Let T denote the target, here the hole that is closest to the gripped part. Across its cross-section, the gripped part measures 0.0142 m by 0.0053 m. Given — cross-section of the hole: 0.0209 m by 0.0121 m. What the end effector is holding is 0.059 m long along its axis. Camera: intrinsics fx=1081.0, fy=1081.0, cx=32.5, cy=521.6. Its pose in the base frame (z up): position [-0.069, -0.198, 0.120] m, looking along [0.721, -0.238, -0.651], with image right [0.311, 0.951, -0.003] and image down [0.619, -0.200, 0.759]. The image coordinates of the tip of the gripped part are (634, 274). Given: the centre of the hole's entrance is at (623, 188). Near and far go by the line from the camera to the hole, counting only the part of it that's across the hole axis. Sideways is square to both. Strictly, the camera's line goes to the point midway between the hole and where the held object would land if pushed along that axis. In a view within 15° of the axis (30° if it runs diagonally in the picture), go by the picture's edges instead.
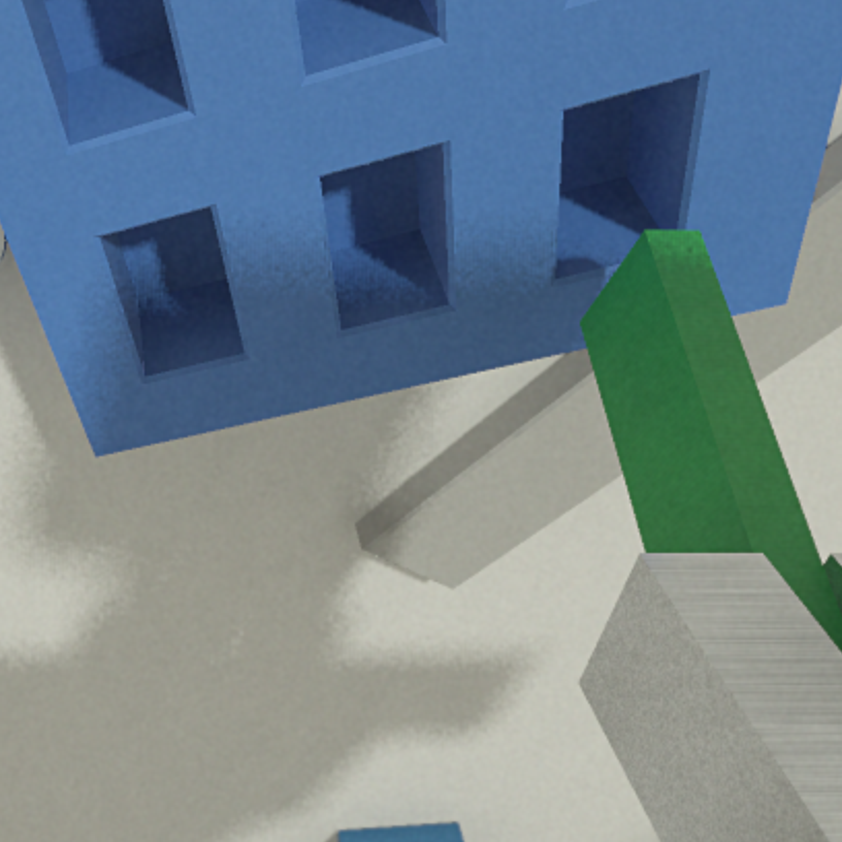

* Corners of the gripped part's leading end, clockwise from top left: (646, 229), (689, 229), (624, 314), (585, 314)
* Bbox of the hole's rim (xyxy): [556, 76, 702, 282]
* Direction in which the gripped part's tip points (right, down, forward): [0.01, -0.89, 0.47]
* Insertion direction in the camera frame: [0.00, -0.76, 0.65]
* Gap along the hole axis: 6 mm
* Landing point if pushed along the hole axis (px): (614, 240)
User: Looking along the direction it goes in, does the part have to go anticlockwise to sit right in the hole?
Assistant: Yes
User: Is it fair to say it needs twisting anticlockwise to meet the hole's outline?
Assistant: Yes
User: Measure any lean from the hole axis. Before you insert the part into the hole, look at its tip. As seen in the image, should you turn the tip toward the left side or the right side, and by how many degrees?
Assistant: The left side, 9 degrees
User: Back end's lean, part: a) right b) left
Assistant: b
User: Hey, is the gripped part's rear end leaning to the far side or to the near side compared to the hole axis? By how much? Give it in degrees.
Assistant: 9° to the far side
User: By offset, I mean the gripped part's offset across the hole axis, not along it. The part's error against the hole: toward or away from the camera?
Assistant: Away
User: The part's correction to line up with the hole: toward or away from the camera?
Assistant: Toward
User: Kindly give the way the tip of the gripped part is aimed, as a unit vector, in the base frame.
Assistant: [-0.21, 0.07, -0.97]
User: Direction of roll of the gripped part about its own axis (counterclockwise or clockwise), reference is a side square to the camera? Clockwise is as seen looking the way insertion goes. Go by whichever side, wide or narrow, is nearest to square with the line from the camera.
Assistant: Clockwise
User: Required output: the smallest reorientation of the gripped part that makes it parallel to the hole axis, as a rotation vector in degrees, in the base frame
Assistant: [-4, -12, 0]
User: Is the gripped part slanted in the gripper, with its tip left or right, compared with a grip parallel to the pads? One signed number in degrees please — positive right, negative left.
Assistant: 0
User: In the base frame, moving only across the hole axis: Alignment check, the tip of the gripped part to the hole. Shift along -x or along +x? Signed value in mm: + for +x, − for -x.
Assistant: -7
